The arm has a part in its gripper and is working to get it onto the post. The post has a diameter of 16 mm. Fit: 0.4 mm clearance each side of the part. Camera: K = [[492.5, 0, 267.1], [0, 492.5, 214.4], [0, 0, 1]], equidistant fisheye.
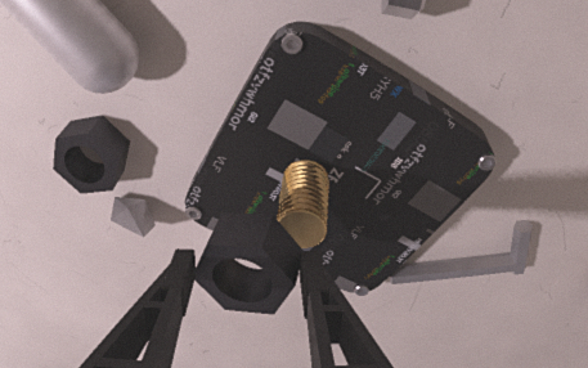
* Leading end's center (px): [254, 247]
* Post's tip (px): [300, 230]
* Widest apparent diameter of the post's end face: 48 px
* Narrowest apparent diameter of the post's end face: 36 px
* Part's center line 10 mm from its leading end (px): [245, 272]
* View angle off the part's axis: 45°
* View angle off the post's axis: 41°
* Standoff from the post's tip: 9.2 mm
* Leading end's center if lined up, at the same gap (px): [298, 251]
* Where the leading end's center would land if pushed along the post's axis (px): [258, 227]
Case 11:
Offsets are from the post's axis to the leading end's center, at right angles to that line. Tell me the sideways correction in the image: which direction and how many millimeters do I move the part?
Right, 12.9 mm
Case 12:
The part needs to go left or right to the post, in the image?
Right
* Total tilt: 6°
